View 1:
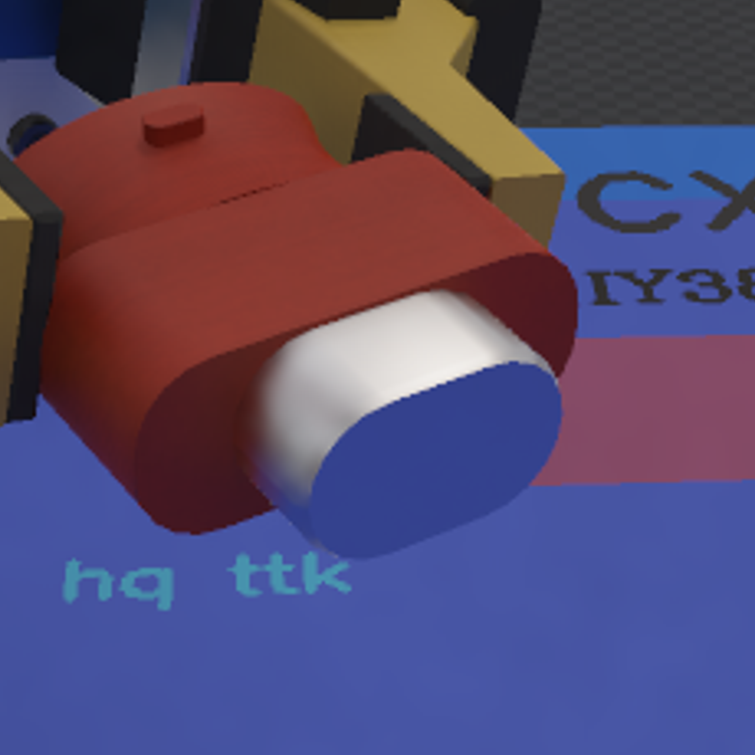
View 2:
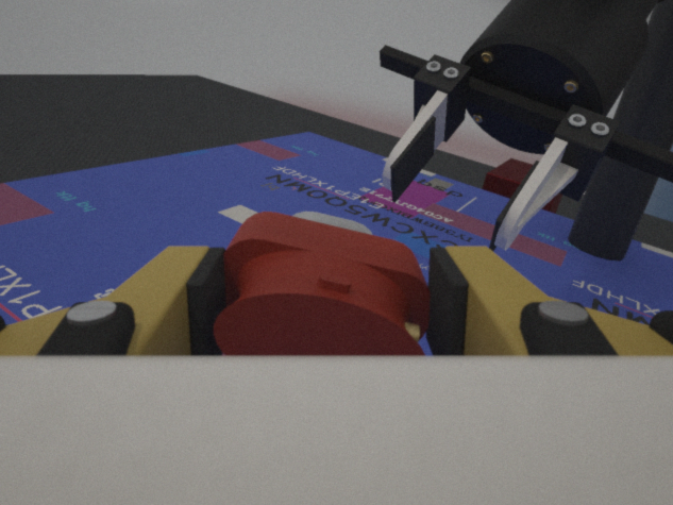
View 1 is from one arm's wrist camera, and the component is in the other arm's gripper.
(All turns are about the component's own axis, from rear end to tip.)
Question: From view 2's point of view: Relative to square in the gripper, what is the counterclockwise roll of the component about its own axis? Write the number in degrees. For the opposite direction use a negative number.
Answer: -13
